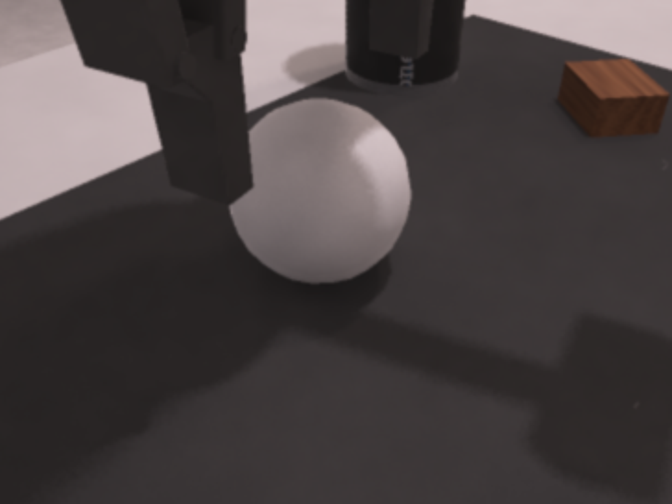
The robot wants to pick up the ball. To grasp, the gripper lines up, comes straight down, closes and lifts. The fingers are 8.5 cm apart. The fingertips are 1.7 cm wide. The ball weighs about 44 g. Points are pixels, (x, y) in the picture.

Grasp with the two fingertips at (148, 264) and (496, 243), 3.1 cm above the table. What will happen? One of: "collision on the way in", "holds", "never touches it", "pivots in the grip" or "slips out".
never touches it
